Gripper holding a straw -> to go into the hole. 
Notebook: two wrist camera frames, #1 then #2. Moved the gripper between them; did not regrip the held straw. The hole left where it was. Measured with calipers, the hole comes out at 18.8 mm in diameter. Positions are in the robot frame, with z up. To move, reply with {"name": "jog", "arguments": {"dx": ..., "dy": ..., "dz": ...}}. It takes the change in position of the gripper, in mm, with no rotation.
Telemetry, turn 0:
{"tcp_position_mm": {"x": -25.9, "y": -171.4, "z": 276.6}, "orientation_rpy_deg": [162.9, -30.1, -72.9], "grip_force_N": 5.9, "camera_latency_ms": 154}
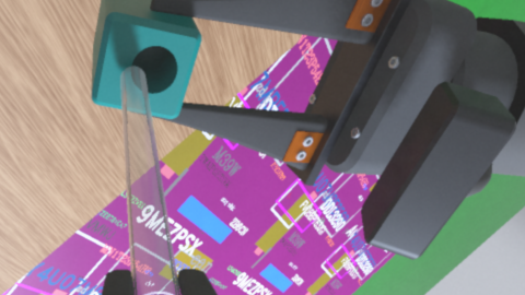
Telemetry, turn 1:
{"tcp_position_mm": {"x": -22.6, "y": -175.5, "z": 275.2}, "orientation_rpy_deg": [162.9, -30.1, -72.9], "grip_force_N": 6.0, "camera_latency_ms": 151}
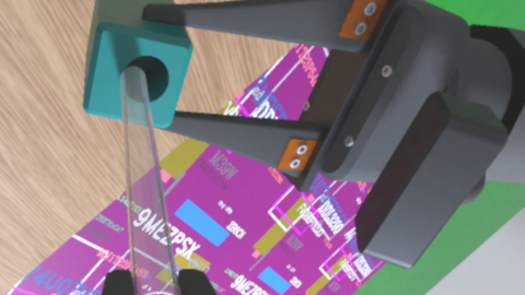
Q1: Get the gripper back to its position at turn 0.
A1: {"name": "jog", "arguments": {"dx": -3.3, "dy": 4.1, "dz": 1.4}}
